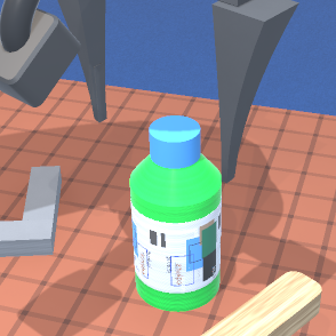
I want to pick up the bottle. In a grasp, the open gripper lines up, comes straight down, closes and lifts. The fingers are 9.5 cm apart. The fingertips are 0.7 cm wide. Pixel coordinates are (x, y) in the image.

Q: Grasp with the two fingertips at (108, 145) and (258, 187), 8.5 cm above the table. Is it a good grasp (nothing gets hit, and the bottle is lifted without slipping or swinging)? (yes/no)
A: yes
